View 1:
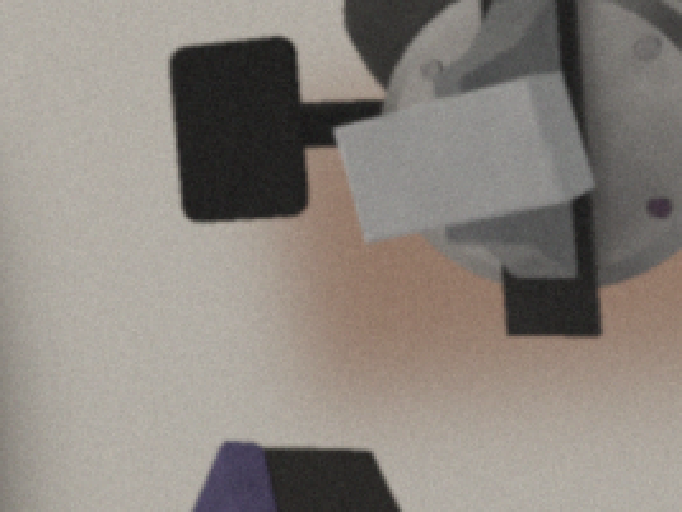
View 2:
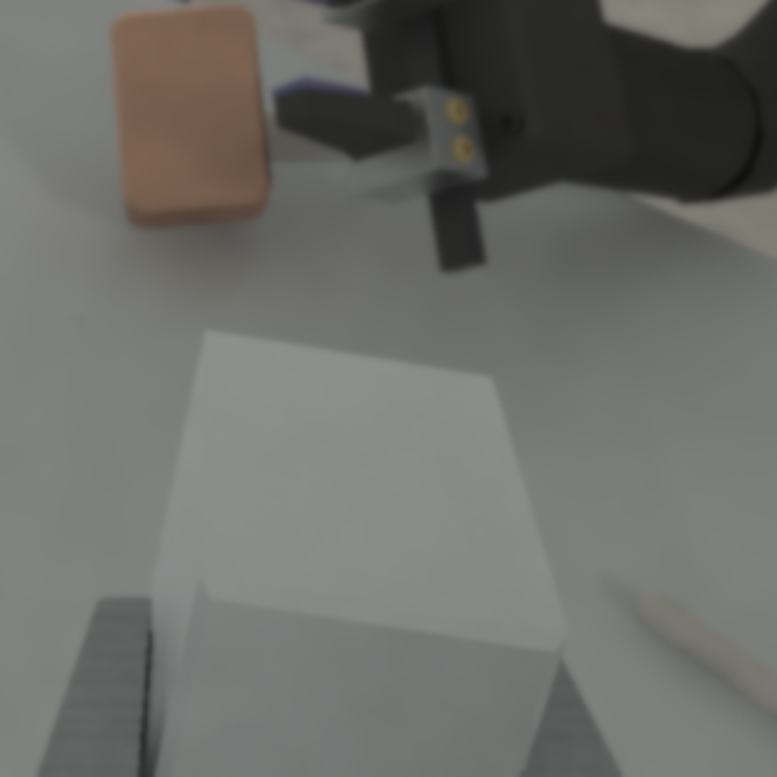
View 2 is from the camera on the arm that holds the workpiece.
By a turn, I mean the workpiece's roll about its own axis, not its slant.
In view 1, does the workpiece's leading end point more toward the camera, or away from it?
toward

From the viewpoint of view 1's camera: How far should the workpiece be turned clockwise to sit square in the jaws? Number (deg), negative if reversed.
11
